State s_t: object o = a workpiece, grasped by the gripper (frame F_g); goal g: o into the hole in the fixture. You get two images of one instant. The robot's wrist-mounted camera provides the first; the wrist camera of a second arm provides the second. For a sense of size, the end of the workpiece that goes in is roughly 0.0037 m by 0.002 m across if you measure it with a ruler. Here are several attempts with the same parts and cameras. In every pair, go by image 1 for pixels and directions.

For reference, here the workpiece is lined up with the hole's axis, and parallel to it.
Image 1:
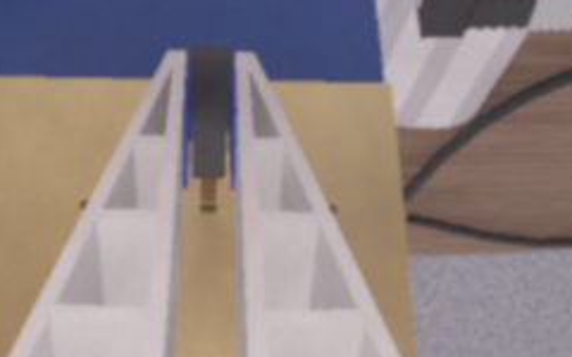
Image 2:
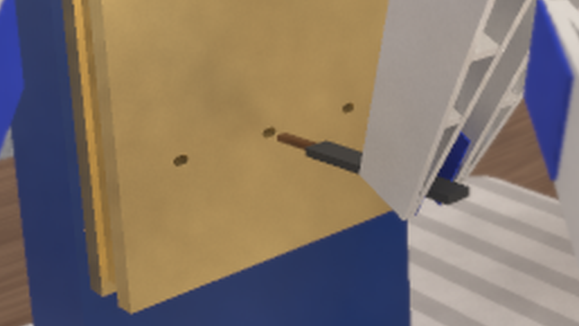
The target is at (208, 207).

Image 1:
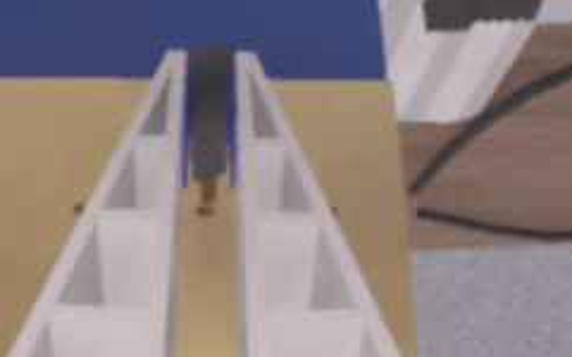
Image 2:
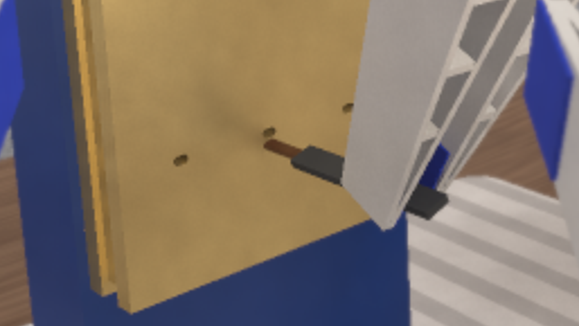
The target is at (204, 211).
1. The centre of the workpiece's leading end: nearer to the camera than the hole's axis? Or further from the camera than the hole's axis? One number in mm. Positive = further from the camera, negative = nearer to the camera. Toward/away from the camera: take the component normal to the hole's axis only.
2.6
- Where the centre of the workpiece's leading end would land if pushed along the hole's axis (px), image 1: (208, 200)

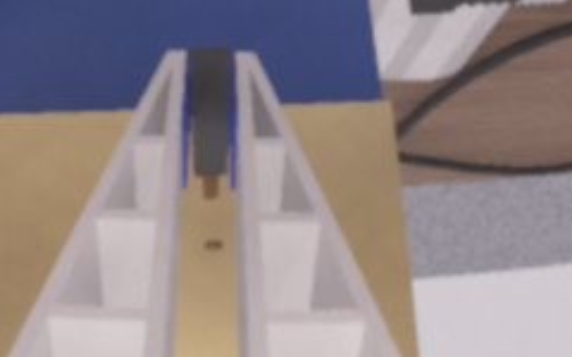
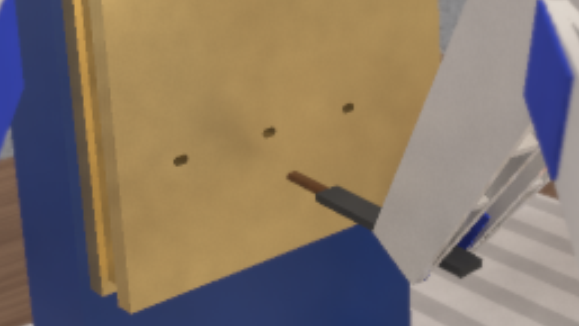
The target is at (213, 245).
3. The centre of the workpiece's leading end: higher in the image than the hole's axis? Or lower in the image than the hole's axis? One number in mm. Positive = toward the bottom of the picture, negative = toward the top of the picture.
-9.5
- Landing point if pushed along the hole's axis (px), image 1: (209, 205)

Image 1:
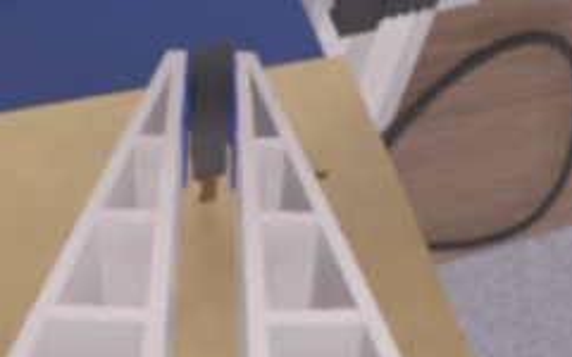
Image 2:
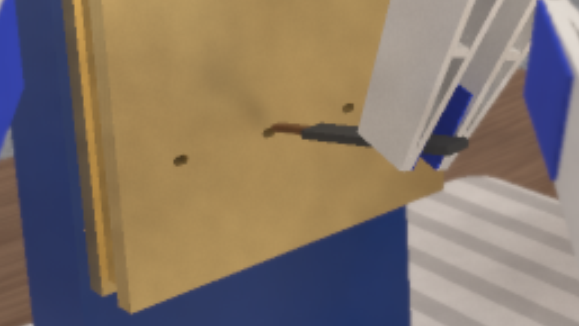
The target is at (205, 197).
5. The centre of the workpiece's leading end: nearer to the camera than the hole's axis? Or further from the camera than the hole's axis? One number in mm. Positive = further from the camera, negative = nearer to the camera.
-2.1
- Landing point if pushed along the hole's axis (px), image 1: (208, 205)

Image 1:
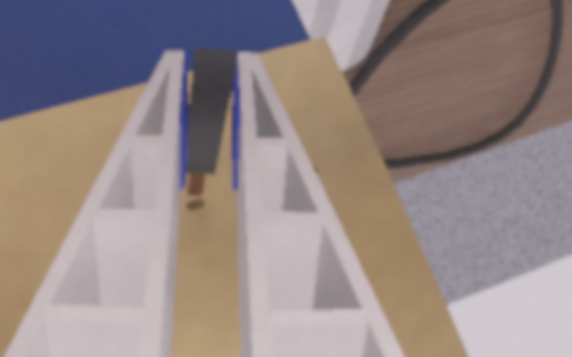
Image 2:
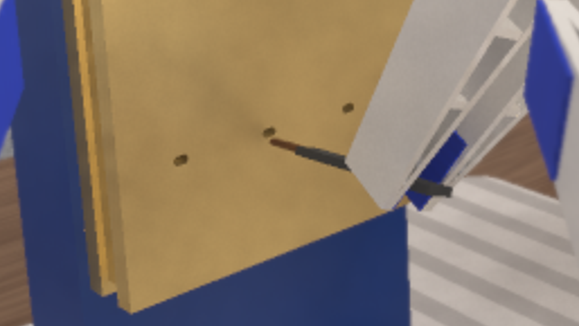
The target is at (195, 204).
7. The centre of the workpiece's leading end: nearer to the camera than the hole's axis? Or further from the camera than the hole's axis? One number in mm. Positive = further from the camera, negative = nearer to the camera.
1.7
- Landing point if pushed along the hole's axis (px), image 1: (194, 197)

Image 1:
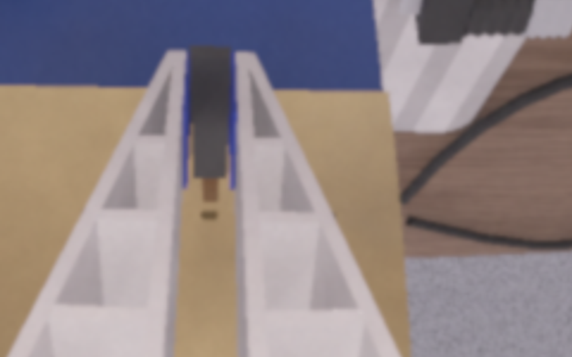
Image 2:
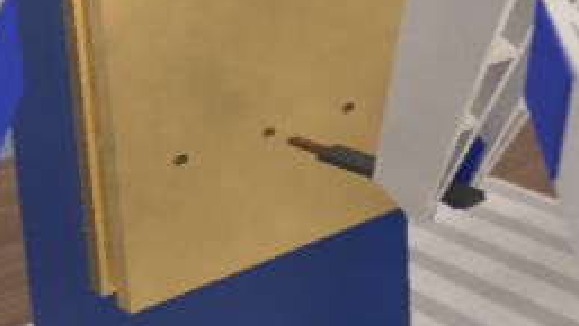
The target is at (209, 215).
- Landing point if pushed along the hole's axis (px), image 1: (209, 215)
